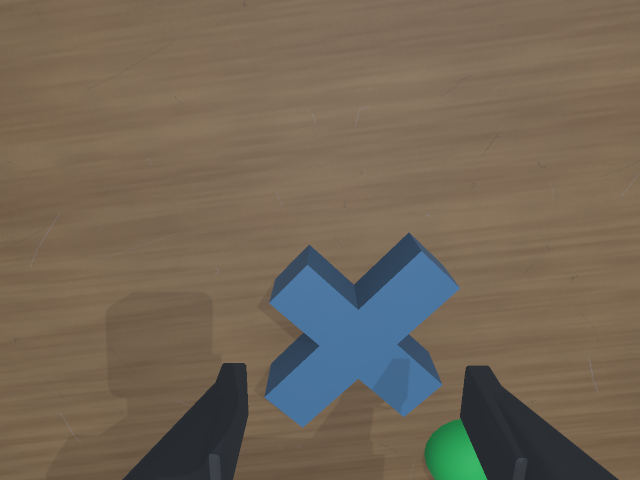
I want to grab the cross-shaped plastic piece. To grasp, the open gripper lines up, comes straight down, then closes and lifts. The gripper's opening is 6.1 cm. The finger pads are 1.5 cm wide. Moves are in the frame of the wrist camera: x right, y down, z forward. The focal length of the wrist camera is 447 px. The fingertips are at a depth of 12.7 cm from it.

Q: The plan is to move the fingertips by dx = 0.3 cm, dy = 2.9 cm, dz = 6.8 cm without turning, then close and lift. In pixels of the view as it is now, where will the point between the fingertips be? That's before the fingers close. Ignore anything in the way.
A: [350, 404]

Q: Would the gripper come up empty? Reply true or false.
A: true
